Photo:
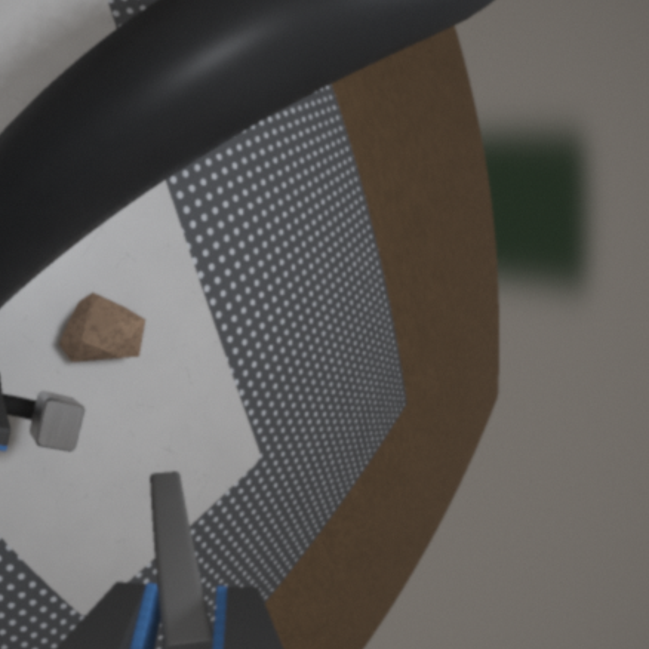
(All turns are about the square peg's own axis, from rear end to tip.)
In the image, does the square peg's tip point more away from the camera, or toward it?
away
